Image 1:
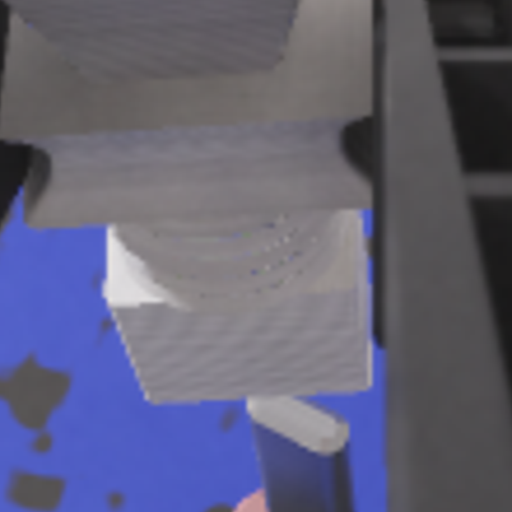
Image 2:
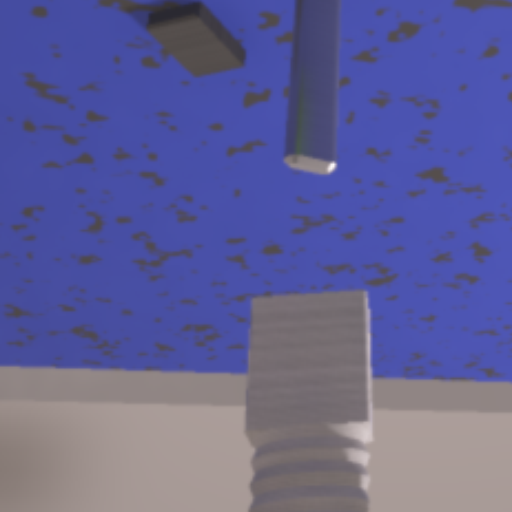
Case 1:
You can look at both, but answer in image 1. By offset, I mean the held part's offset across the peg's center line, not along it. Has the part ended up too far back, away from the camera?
No
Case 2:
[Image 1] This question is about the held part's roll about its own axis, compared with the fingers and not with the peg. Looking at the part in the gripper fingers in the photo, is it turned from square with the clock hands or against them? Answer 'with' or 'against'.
against
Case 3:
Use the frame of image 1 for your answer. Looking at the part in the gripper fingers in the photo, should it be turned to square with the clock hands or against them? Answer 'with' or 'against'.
with
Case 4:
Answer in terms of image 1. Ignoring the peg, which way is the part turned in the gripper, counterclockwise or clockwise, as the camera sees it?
It's turned counterclockwise in the gripper.
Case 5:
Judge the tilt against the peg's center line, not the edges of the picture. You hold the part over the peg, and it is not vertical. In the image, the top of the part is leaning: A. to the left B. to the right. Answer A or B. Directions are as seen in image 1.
A
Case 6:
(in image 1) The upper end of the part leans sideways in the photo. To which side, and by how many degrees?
Left, 2°
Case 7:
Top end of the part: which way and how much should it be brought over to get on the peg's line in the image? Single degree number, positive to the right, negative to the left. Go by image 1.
2°
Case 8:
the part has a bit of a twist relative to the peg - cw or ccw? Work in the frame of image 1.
ccw
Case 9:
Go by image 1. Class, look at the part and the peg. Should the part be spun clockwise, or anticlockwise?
clockwise
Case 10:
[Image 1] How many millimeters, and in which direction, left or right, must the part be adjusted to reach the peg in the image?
2.5 mm, right
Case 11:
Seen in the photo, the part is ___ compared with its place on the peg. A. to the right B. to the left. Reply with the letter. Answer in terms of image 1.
B
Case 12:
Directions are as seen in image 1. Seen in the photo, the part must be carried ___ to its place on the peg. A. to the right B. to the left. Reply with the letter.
A
